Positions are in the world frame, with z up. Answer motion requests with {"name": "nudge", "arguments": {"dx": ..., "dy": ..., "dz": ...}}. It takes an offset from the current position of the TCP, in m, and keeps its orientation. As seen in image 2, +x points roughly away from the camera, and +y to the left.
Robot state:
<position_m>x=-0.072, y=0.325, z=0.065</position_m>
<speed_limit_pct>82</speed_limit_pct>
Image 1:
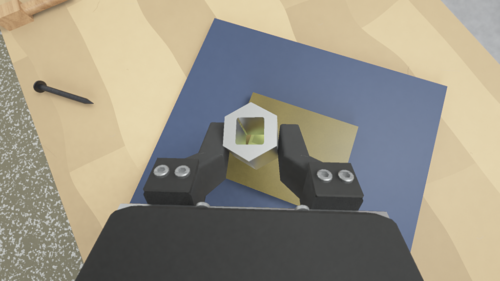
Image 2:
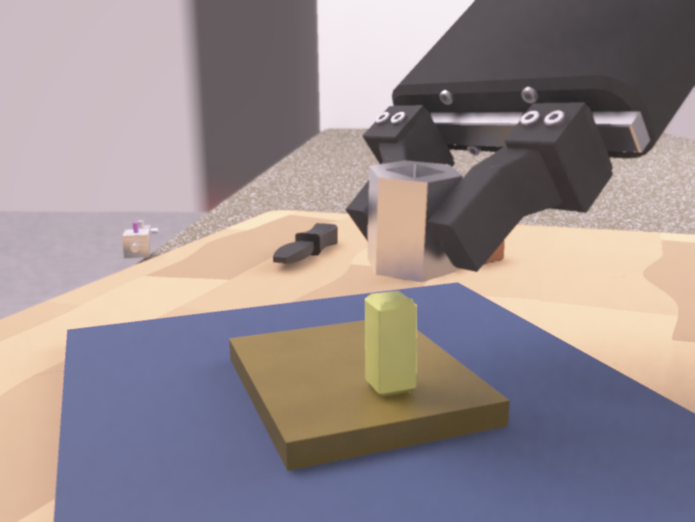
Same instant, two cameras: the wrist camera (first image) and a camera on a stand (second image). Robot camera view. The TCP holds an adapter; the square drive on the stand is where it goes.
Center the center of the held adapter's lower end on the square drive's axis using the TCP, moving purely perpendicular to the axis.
{"name": "nudge", "arguments": {"dx": -0.002, "dy": 0.006, "dz": 0.000}}
